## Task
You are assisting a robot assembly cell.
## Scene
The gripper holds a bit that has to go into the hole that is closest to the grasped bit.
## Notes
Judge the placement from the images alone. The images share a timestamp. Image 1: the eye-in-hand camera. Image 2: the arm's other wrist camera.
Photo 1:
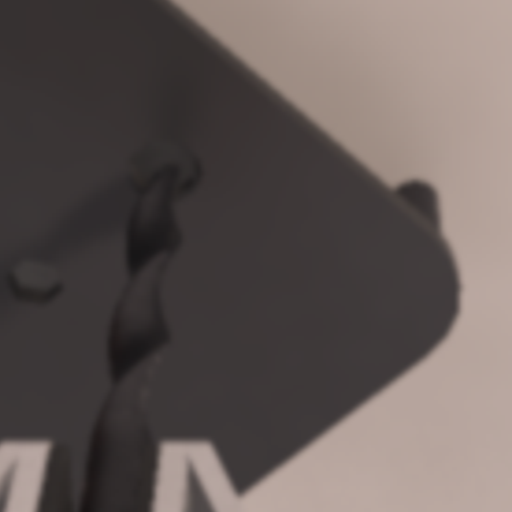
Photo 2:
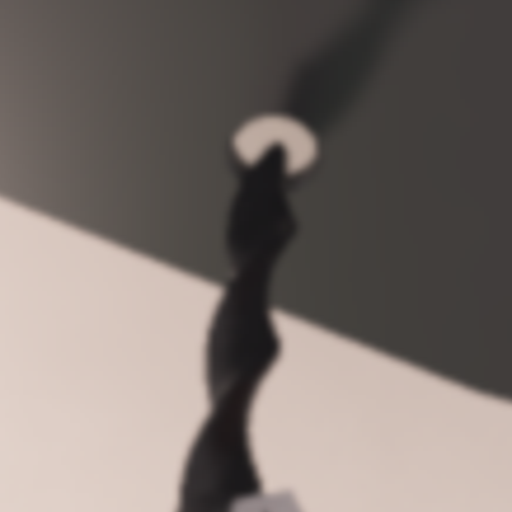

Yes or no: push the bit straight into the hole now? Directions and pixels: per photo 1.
Yes. It's lined up and straight, so push it straight in.
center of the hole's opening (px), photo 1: (164, 172)
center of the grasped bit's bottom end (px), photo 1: (162, 182)
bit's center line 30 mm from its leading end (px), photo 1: (125, 433)
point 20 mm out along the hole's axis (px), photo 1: (141, 324)
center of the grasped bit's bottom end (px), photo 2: (272, 168)
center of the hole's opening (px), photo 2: (273, 155)
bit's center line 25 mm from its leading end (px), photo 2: (232, 419)
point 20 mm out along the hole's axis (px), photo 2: (244, 345)
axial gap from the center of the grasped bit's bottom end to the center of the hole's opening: 1.5 mm
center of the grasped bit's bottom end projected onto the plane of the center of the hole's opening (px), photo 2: (273, 155)
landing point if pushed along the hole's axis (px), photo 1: (164, 172)
